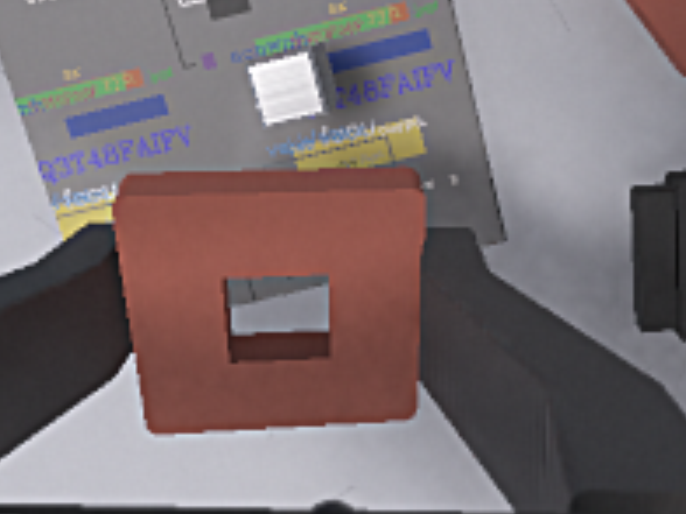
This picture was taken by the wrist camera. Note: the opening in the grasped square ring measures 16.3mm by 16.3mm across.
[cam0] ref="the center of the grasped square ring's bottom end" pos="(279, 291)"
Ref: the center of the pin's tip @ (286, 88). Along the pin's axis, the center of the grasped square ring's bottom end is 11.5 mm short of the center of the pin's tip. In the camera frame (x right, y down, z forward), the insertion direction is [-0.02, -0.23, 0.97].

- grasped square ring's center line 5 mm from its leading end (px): (278, 309)
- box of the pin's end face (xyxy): [249, 52, 322, 124]
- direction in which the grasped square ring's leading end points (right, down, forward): [-0.12, -0.50, 0.86]
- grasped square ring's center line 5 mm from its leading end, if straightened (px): (275, 301)
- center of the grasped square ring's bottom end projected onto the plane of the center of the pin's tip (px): (288, 272)

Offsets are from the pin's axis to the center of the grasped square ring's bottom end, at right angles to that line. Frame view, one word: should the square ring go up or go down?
up

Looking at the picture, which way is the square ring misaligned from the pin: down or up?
Down

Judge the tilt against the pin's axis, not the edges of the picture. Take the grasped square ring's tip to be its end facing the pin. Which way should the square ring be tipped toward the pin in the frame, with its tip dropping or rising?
dropping

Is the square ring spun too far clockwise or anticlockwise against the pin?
clockwise

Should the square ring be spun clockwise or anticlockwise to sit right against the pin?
anticlockwise

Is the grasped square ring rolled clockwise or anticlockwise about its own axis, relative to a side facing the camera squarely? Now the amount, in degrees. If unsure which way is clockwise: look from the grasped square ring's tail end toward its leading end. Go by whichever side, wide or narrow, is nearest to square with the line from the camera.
anticlockwise, 4°
